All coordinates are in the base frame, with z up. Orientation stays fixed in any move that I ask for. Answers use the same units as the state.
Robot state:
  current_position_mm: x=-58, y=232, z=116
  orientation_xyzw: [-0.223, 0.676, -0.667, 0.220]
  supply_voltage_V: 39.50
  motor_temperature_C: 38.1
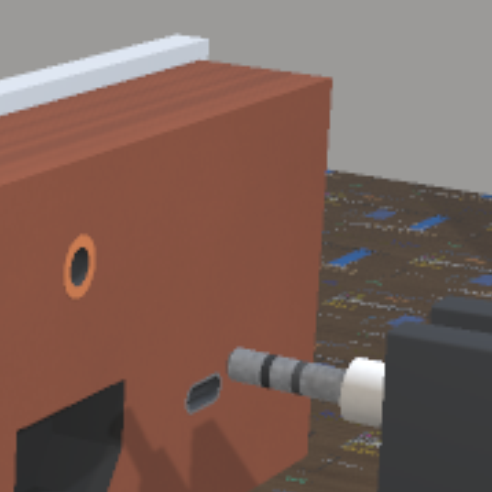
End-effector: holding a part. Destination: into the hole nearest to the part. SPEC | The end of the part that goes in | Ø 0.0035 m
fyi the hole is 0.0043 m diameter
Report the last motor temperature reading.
38.1 C
